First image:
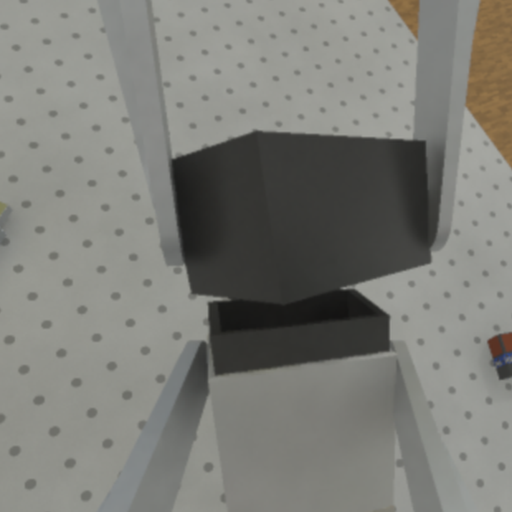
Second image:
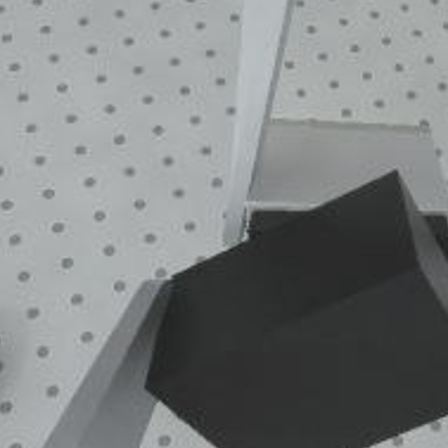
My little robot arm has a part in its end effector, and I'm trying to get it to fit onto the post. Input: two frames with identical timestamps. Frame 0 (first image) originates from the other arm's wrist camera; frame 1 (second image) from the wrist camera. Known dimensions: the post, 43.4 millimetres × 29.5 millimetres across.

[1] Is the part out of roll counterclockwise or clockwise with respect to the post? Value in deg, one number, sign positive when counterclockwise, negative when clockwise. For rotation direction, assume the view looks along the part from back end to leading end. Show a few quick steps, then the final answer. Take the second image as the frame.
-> Across its leading end, its midline runs from x=225, y=330 to x=433, y=236
Matched to the post, that would run from x=203, y=286 to x=442, y=282
So it's rolled about 29° counterclockwise
Final answer: 29
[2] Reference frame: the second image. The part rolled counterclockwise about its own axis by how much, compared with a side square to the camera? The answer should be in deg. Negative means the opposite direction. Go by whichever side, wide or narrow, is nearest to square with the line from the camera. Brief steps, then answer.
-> Across its leading end, its midline runs from x=225, y=330 to x=433, y=236
Square to the camera, that would run from x=203, y=290 to x=442, y=278
So it's rolled about 27° counterclockwise
Final answer: 27
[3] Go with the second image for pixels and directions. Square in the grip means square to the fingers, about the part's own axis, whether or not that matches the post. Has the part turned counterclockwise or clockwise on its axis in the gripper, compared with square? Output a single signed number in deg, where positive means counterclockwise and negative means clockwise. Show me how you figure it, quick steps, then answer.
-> Across its leading end, its midline runs from x=225, y=330 to x=433, y=236
Square in the fingers, that would run from x=203, y=287 to x=442, y=281
So it's rolled about 29° counterclockwise
Final answer: 29
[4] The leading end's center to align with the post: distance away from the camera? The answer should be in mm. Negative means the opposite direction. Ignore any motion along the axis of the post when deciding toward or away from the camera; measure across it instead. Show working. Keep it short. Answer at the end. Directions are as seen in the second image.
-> The second image: leading end at x=326, y=284, post at x=350, y=290
The first image: leading end at x=316, y=278, post at x=293, y=308
Let g be the gap along the axis, d the offset away from the second image's camera, and s the offset to the right in the second image
s ≈ -5.1 mm
In the second image it looks -1.3 mm out along the axis: 0.56 g + 0.83 d + 0.03 s = -1.3
In the first image it looks 6.9 mm out along the axis: 0.96 g + 0.28 d - 0.04 s = 6.9
Solving: g = 9.2 mm, d = -7.6 mm
Final answer: 7.6
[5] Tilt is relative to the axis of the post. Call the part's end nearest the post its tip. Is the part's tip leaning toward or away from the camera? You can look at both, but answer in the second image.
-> It's leaning toward the camera.
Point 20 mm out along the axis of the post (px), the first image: x=288, y=231
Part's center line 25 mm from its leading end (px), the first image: x=303, y=170
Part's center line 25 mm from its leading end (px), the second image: x=331, y=374
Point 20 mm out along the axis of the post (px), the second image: x=350, y=346
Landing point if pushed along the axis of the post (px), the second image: x=327, y=261
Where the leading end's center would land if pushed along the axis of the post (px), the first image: x=318, y=314
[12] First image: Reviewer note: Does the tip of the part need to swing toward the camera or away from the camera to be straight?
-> The tip needs to swing 5° away from the camera.
